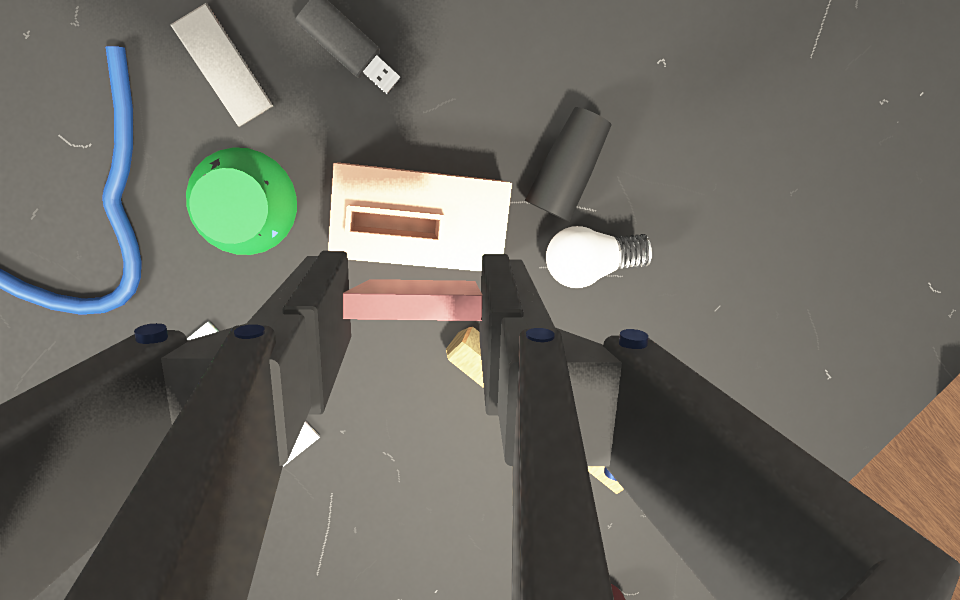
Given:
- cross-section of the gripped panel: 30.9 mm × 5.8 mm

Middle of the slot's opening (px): [395, 225]
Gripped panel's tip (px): [422, 289]
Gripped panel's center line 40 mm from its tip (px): [414, 303]
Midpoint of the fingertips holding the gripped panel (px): [415, 296]
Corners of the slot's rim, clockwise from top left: [351, 211], [439, 220], [438, 239], [350, 231]

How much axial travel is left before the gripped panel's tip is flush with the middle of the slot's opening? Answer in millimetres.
Can't tell exactly when looking along the axis: probably 50 to 75 mm. A side view would help.
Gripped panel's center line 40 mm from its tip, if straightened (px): [430, 324]
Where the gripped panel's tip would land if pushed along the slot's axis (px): [415, 260]
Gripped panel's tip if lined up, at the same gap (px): [396, 245]

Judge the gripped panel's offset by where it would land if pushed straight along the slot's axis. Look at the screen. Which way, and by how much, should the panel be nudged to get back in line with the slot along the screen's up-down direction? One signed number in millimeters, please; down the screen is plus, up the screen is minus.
-13.2 mm

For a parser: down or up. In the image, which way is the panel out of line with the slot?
down

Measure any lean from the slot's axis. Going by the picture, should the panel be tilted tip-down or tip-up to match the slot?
tip-up

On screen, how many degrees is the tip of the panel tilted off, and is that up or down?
7°, down

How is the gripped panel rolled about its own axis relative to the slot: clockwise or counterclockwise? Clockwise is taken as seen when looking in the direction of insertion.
Counterclockwise

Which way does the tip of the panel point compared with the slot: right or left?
Right

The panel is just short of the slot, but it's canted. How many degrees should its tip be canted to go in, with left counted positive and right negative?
+5°
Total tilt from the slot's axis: 9°
